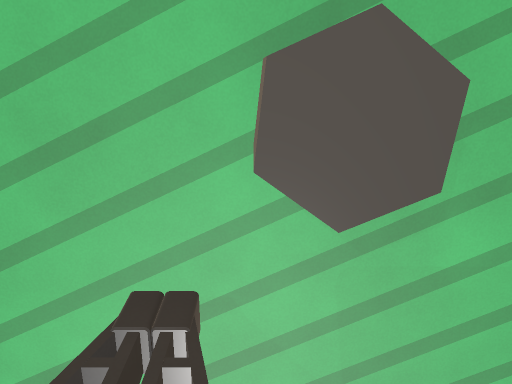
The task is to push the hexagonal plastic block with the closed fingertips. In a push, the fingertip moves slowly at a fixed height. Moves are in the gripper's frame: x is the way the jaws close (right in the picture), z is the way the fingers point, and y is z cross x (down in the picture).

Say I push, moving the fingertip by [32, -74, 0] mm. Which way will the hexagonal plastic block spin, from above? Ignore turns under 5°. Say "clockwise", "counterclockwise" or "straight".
clockwise
